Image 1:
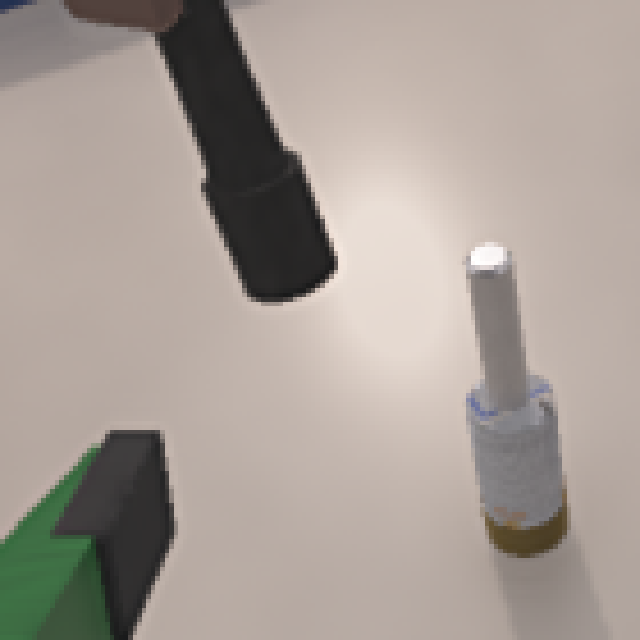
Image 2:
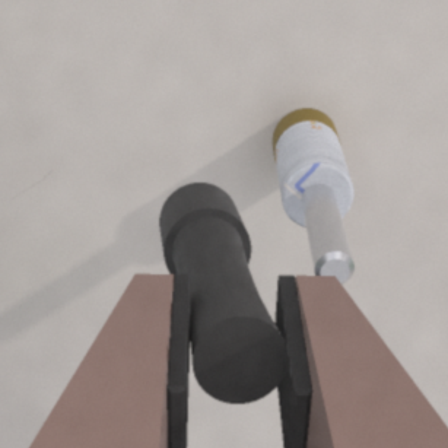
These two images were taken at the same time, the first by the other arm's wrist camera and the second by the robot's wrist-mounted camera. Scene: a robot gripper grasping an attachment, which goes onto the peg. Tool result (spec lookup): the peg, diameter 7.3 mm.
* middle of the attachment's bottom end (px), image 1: [292, 277]
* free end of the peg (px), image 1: [488, 256]
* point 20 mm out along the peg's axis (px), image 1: [471, 147]
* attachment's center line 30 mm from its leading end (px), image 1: [210, 72]
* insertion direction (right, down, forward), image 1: [0.04, 0.75, 0.66]
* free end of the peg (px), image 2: [335, 271]
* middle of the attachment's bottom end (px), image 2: [198, 221]
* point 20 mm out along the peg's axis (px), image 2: [349, 332]
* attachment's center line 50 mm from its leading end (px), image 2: [235, 344]
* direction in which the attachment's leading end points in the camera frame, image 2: [-0.04, -0.42, 0.91]
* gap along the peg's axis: 12.9 mm
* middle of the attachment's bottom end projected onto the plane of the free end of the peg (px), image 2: [199, 187]
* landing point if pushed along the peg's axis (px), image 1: [312, 346]
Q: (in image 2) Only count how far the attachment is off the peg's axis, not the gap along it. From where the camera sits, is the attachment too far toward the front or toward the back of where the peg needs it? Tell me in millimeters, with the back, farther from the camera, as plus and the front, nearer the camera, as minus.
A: -20.0 mm
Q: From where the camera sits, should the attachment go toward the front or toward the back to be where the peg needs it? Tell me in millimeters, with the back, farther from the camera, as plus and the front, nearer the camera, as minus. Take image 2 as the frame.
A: +20.0 mm
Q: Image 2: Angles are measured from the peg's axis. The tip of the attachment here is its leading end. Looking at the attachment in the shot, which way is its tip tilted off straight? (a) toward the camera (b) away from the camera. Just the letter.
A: b
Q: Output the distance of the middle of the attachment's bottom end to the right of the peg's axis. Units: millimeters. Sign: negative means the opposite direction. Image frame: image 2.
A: -21.8
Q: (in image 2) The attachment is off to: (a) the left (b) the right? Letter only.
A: a
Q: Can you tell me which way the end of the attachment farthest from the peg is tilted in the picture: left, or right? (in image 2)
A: Right
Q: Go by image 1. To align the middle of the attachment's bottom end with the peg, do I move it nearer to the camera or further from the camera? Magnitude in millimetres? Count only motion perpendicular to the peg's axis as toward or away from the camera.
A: further, 11.7 mm
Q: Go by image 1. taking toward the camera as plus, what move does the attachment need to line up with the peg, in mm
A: -11.7 mm
